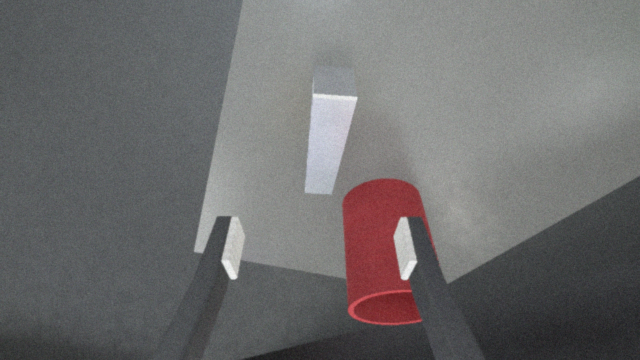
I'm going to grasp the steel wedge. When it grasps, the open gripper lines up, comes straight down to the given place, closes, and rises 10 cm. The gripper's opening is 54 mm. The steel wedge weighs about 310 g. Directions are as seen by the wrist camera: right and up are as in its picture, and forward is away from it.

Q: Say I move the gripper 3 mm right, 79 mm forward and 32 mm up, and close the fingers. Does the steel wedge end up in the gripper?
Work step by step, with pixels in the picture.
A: Open fingertips: [279, 153] and [368, 153]
Their height above the table: 26 mm
Way in: clear.
Between the pads: nothing. They close 5 mm short of it.
Answer: No

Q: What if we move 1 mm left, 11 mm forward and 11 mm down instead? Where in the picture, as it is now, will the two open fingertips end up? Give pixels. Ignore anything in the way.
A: [246, 249] and [387, 250]

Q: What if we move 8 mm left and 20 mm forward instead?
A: [235, 218] and [366, 219]

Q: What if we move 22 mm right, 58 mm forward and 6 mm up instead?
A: [309, 198] and [409, 198]

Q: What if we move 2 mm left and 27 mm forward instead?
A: [252, 216] and [376, 217]

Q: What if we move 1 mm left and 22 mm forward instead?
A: [253, 218] and [381, 219]

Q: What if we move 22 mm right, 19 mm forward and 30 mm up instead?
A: [307, 145] and [438, 146]
